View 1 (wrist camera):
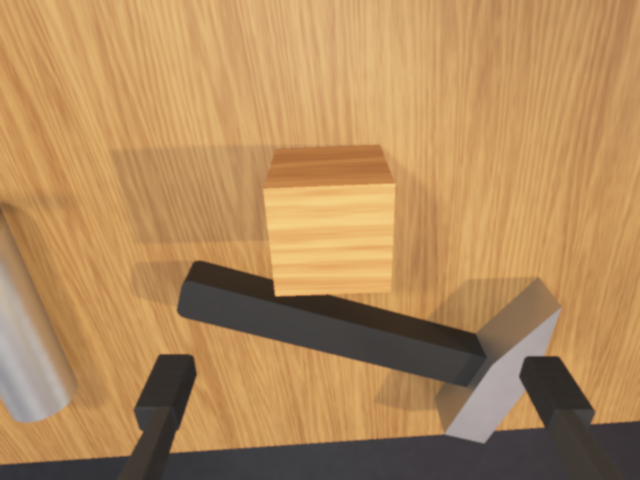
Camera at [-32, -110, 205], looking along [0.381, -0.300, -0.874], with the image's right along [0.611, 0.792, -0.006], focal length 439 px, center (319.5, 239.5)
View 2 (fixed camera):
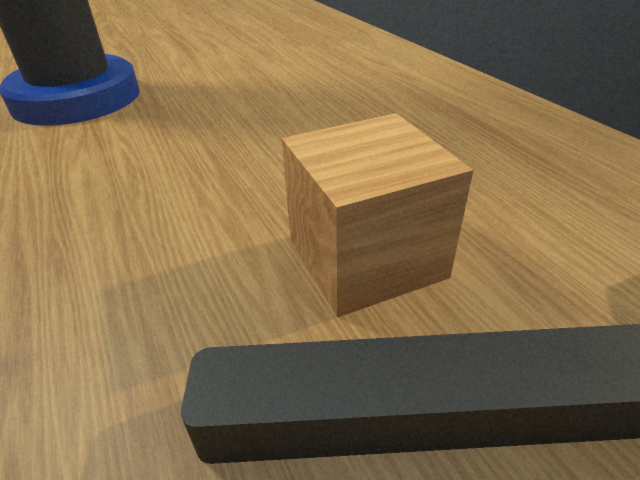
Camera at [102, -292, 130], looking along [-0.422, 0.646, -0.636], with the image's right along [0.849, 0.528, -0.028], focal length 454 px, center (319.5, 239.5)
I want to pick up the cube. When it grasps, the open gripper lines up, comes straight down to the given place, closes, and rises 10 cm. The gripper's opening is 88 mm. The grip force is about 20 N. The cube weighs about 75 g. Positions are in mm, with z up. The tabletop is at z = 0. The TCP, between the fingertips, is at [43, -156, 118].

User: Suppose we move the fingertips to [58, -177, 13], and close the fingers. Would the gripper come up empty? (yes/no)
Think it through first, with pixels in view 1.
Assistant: Open fingertips: [240, 249] and [413, 250]
Their height above the table: 13 mm
Way in: clear.
The fingers overlap it by 37 mm from their tips.
Width at the pads: 49 mm
Once gripped, the pads press on it head-on.
Weight: about 75 g
Center of mass: [330, 216], 25 mm horizontally from the middle of where it's gripped
The pads can hold that.
Answer: no

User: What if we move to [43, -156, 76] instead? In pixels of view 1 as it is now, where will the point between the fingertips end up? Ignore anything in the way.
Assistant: [349, 279]

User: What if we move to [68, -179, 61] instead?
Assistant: [338, 326]

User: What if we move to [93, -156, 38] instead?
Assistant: [406, 303]

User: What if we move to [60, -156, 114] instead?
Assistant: [390, 389]

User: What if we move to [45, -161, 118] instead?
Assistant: [345, 377]

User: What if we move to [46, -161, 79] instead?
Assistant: [344, 295]

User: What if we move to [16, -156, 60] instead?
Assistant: [304, 205]
